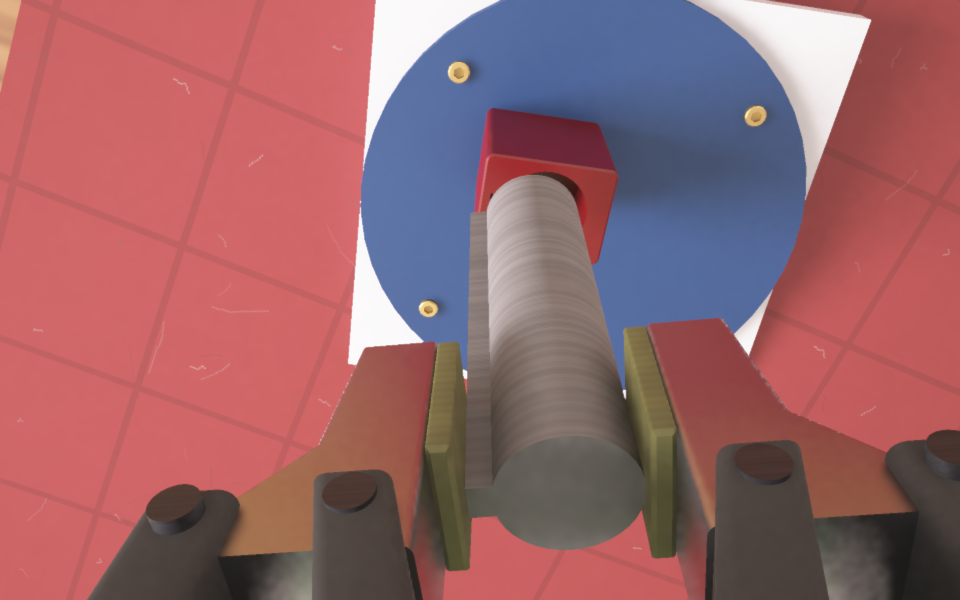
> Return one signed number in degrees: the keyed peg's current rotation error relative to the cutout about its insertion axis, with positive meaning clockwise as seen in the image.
-14

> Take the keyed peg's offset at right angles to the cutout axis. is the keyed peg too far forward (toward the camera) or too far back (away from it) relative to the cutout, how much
too far forward, 5.4 mm

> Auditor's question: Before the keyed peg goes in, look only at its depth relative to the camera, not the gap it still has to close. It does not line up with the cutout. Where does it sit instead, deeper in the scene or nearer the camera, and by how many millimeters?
Nearer the camera, 5.4 mm

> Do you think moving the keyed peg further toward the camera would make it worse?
Yes

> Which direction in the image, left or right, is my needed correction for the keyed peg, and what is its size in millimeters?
Right, 2.4 mm
